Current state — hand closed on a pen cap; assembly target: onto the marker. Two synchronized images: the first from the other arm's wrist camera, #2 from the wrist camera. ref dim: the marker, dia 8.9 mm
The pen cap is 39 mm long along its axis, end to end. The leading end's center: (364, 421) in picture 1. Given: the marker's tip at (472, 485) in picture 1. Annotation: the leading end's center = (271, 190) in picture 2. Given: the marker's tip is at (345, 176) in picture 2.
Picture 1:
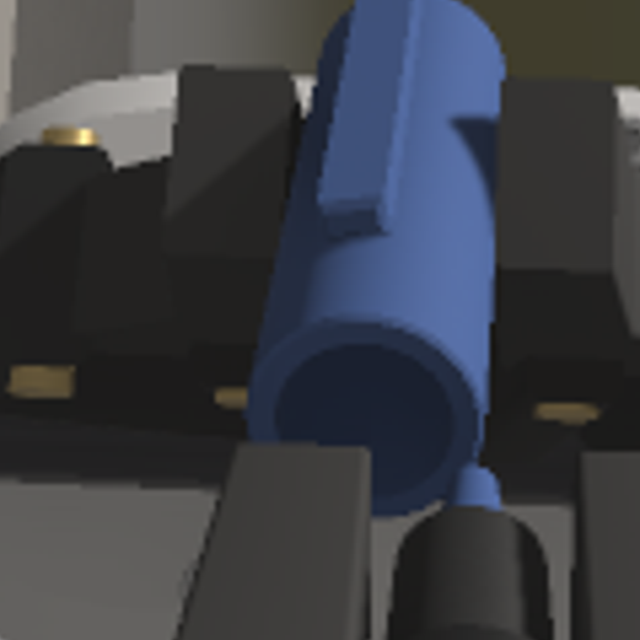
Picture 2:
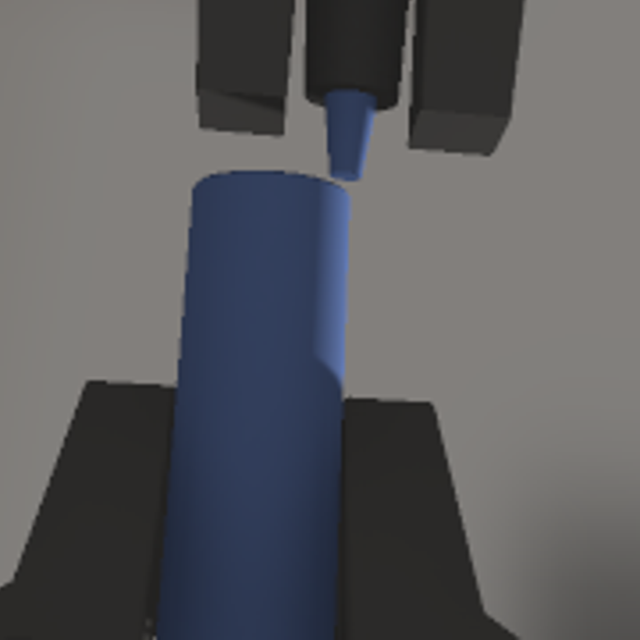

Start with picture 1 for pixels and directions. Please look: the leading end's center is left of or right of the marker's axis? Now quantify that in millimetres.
Left, 6.1 mm
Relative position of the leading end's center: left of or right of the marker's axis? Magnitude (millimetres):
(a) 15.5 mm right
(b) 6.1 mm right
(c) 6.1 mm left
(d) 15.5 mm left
c
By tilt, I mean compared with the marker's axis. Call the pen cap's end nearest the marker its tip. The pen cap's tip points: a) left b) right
a
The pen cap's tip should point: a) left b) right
b
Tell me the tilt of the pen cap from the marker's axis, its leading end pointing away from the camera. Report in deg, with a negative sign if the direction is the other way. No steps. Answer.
-1
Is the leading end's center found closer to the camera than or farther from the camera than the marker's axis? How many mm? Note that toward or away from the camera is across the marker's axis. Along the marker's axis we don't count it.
Closer, 3.1 mm
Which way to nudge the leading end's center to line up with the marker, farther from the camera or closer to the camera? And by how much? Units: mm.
Farther, 3.1 mm
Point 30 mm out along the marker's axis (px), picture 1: (477, 187)
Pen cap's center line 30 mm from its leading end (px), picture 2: (248, 590)
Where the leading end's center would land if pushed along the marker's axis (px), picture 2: (272, 179)
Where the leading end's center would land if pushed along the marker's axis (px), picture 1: (363, 432)
